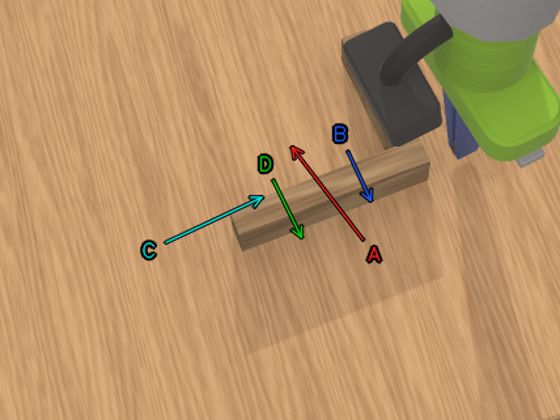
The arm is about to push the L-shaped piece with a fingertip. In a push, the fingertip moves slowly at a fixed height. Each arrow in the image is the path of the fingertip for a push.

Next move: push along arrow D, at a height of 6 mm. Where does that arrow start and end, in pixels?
From (273, 180) to (301, 237)

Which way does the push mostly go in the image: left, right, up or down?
down

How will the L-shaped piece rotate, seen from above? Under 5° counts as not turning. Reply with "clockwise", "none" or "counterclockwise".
counterclockwise
